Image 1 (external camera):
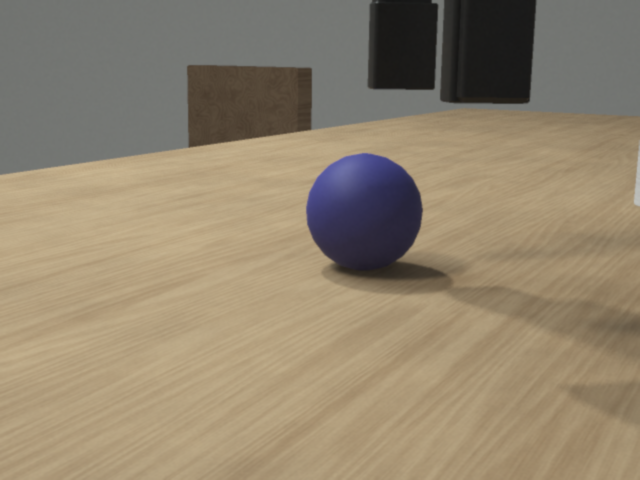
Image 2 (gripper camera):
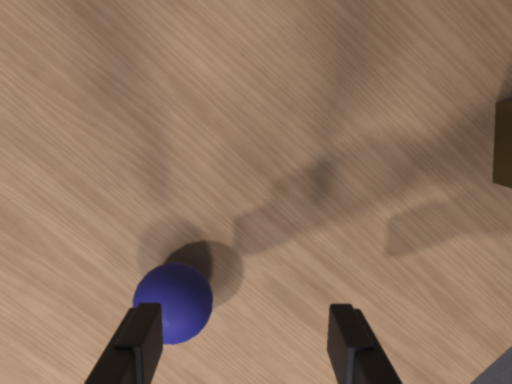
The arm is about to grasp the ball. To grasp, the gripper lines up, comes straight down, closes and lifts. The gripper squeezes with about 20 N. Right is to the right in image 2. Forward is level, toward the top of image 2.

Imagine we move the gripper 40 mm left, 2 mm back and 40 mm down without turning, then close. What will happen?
It's held firmly, and lifts cleanly.

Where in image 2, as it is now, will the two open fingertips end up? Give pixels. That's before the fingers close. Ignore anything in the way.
[98, 286] and [230, 287]

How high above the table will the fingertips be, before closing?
21 mm
